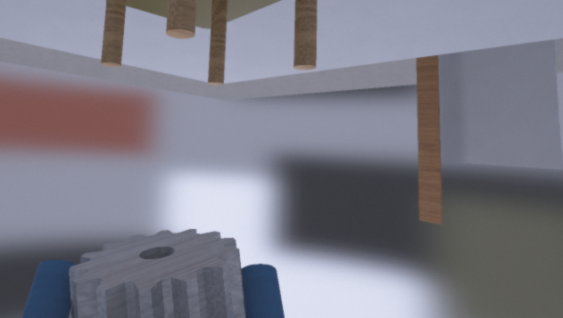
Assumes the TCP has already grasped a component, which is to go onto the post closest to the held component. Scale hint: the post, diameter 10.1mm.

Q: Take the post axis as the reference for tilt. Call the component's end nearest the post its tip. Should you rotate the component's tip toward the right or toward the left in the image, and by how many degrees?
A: Toward the right, 9°
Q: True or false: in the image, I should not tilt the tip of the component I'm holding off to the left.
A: True
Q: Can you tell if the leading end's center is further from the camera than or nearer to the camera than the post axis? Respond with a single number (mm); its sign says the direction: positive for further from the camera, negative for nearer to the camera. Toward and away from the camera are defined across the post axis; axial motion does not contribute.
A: -6.4
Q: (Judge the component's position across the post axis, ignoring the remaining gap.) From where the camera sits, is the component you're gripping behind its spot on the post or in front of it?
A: In front
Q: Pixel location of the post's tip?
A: (180, 34)
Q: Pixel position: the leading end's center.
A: (157, 252)
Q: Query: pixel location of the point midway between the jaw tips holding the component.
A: (161, 268)
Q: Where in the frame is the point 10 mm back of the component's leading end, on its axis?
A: (159, 287)
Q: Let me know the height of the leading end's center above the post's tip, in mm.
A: 70.8
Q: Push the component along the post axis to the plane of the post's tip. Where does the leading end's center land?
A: (171, 27)
